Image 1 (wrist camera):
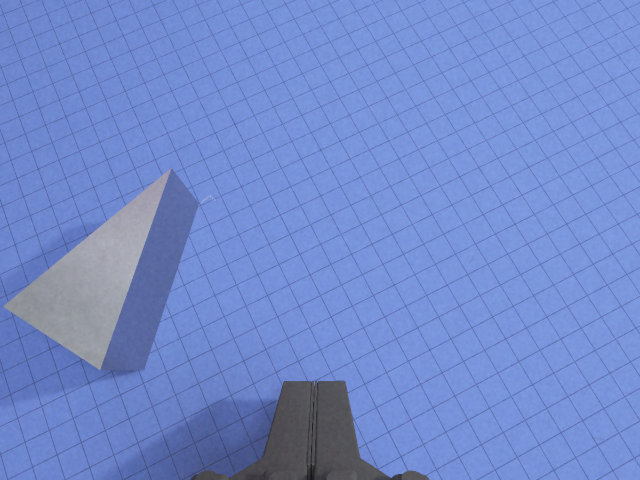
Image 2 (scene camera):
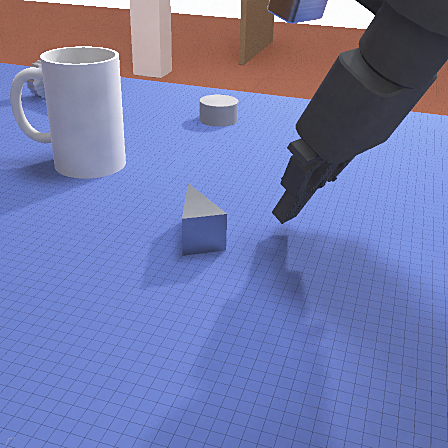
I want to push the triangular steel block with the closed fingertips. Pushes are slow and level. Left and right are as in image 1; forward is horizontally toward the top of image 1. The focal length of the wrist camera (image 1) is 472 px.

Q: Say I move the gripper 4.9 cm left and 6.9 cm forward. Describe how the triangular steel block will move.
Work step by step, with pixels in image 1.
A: The push goes from (314, 400) to (170, 184).
In image 1, it goes mostly up.
The center of mass is at (117, 286).
The push's line passes right of the center of mass.
Pushing up, right of the center of mass, turns it counterclockwise.
Answer: It slides, and turns counterclockwise by about 30° (seen from above).
